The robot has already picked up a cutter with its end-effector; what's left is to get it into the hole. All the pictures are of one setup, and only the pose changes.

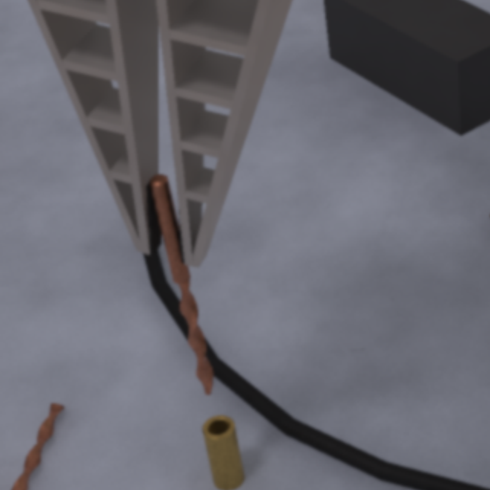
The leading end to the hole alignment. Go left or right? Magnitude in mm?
0.8 mm right
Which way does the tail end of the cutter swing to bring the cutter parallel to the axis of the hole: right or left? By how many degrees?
1° right
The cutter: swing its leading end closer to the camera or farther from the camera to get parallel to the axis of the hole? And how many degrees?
1° farther

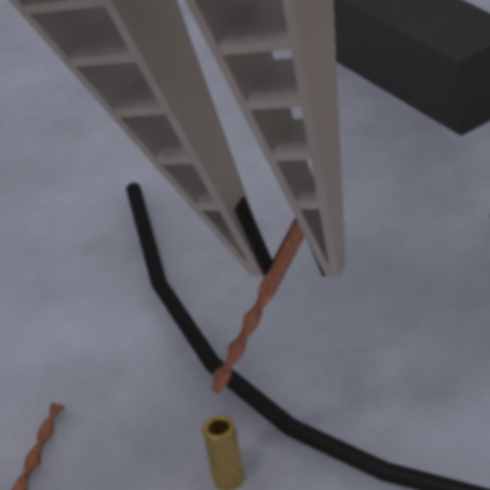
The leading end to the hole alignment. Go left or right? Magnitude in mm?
1.4 mm left
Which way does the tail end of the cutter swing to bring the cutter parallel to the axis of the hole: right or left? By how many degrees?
27° left
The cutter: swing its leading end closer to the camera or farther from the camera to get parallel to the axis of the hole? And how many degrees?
8° closer
